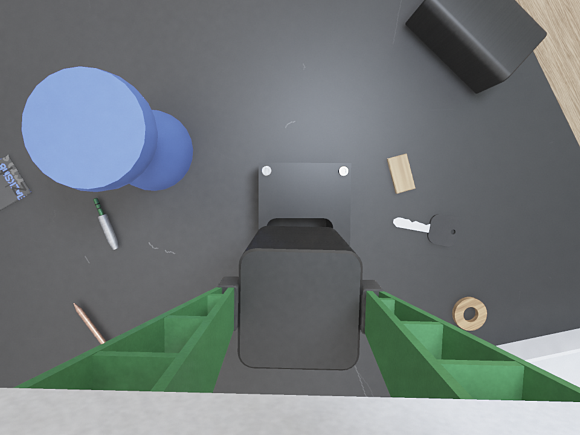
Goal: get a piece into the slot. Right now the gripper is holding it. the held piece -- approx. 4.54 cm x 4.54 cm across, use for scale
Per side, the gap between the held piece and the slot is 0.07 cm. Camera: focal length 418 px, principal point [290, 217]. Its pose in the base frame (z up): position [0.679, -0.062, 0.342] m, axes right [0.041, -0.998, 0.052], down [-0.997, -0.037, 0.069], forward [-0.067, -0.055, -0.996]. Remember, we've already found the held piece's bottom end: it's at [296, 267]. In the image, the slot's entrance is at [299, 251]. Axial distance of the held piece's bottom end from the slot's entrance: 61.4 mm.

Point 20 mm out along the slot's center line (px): [302, 256]
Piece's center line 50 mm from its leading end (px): [298, 291]
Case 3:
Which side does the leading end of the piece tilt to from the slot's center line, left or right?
Right
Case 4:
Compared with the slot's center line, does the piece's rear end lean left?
Yes
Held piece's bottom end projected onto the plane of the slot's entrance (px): [290, 250]
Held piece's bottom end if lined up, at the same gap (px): [308, 268]
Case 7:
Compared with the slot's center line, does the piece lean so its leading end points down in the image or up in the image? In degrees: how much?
Up, 1°
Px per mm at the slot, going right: 1.4
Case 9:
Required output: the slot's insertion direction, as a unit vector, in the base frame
[0.00, 0.00, -1.00]
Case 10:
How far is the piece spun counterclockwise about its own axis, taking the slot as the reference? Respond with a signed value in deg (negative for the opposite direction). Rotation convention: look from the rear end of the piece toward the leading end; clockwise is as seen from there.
-1
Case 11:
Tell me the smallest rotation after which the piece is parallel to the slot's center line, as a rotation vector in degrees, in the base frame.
[3, 1, 0]
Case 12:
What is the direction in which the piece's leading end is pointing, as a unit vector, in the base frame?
[0.02, -0.05, -1.00]
